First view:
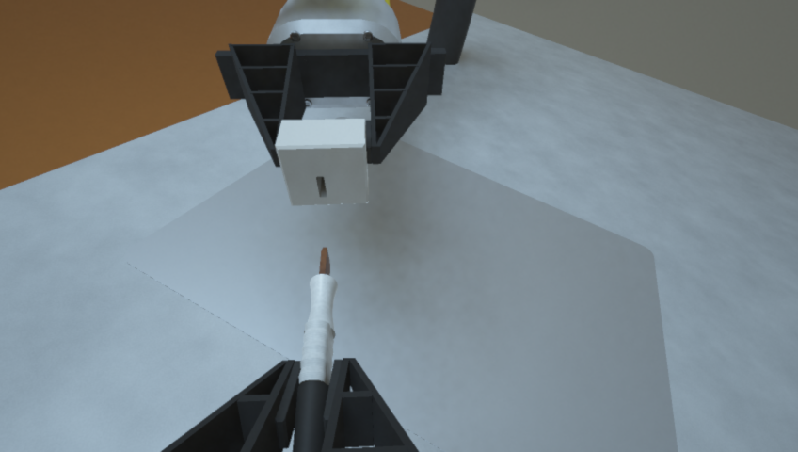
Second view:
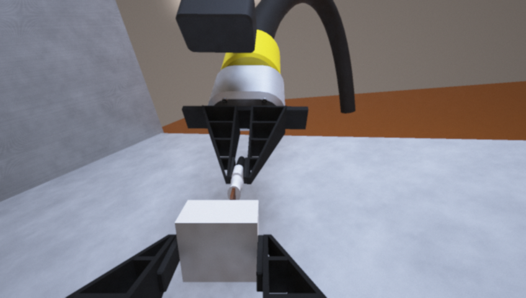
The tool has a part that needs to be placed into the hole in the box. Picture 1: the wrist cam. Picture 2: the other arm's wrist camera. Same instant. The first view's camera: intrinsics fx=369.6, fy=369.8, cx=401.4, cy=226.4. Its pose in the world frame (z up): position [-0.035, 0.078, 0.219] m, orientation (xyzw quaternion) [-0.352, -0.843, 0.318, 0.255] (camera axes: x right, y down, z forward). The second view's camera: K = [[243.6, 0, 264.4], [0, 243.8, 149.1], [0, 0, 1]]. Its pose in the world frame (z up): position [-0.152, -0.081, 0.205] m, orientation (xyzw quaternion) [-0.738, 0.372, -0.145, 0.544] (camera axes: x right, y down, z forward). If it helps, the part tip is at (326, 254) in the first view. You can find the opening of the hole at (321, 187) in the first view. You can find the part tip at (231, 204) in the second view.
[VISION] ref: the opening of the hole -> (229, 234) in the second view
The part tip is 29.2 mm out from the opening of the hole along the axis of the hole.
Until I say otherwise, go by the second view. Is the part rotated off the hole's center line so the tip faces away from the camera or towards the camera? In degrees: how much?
0°
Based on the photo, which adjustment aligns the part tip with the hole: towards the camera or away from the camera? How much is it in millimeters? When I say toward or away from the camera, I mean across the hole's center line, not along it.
3 mm towards
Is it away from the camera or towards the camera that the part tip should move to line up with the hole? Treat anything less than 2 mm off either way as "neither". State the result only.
Towards
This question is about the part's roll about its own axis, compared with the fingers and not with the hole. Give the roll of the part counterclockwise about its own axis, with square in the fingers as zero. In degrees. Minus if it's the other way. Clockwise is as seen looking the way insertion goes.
0
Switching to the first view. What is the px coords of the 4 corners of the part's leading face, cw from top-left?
(322, 247), (327, 247), (329, 260), (325, 260)
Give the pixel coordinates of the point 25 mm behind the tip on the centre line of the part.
(320, 326)
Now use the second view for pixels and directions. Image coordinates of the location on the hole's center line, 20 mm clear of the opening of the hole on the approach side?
(235, 209)
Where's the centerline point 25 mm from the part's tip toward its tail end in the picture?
(236, 184)
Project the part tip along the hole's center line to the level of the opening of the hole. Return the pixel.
(223, 239)
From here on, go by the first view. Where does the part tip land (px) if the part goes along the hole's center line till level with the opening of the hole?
(331, 192)
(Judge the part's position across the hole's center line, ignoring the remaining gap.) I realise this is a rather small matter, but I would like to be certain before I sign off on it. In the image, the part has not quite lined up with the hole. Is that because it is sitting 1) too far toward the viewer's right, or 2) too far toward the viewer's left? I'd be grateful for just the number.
1
